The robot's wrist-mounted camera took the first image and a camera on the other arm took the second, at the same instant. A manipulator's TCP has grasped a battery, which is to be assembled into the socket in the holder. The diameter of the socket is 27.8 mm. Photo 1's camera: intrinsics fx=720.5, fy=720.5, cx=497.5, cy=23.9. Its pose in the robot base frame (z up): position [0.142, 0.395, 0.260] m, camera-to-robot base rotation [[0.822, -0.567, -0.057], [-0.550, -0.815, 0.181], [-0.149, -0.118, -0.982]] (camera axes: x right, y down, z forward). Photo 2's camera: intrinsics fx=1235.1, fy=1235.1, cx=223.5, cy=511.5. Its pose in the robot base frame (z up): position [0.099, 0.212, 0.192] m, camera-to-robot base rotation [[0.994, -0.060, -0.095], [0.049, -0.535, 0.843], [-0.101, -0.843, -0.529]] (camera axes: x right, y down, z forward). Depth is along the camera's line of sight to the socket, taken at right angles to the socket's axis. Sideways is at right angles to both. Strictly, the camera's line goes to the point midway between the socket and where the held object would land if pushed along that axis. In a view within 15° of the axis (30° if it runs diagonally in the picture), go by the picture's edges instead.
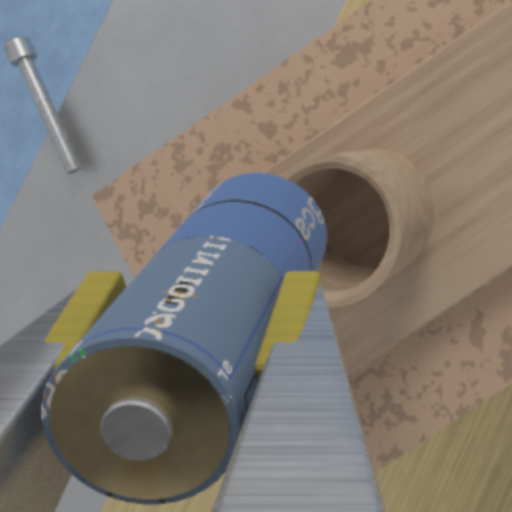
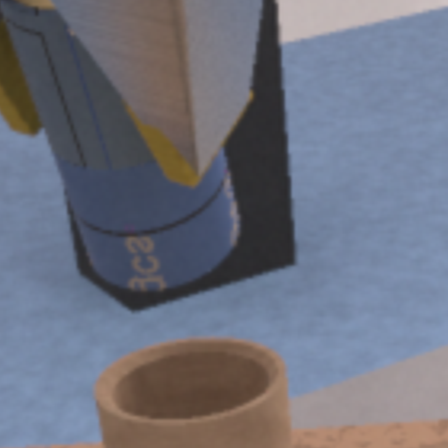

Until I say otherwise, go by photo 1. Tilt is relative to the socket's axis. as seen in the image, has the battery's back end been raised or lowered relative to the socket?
it's been lowered.
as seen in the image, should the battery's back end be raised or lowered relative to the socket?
it should be raised.
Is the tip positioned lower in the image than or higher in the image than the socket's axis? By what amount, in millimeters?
4.7 mm higher
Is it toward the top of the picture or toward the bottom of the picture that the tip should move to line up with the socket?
Down
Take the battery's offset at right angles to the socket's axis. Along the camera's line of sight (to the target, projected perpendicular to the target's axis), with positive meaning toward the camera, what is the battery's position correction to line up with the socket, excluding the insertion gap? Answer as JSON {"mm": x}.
{"mm": 3.2}
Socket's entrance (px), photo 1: [329, 230]
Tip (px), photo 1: [261, 232]
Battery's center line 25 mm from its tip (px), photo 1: [213, 309]
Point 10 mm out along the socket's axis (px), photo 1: [311, 238]
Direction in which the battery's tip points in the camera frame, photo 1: [0.00, -0.22, 0.98]
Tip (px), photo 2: [163, 237]
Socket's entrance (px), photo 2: [189, 377]
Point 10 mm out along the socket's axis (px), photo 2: [183, 324]
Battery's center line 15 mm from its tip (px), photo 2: [143, 165]
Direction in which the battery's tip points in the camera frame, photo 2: [0.18, 0.59, 0.79]
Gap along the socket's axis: 23.8 mm
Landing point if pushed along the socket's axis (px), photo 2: [180, 365]
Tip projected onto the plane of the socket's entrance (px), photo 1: [310, 215]
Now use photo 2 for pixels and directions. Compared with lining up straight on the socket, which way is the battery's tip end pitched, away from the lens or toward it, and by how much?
Away from the lens, 20°
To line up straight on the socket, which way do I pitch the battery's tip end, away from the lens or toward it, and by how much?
Toward the lens, 20°
